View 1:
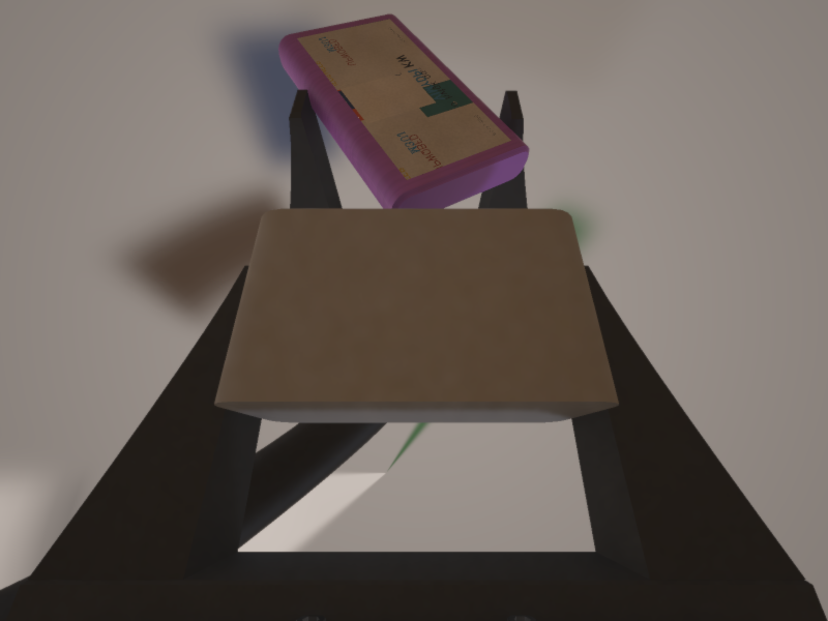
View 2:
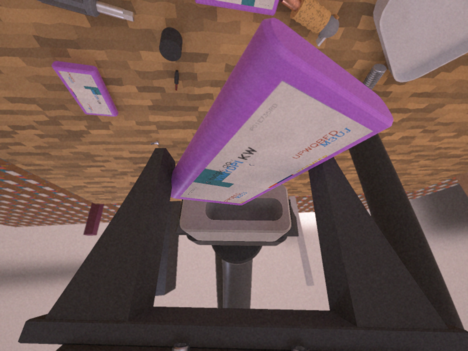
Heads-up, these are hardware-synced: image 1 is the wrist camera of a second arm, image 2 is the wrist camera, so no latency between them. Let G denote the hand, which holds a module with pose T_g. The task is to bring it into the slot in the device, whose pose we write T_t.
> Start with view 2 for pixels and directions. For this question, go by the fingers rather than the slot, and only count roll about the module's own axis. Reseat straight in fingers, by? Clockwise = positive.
+6°
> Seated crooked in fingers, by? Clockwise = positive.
-6°
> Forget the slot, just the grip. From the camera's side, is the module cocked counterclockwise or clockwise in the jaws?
counterclockwise
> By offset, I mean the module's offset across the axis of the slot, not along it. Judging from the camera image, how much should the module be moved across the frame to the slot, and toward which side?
21.3 mm toward the right
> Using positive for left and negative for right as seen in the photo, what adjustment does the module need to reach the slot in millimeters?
-21.3 mm
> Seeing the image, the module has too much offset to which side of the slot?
The left
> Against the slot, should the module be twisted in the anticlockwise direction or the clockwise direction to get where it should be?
clockwise
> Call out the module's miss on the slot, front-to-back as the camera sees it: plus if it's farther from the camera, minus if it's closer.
+7.8 mm
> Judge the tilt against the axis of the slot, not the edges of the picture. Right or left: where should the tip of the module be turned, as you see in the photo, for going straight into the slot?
right
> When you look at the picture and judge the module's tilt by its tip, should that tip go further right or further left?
The tip should go further right.
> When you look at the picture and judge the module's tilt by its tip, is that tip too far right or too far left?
The tip is too far left.
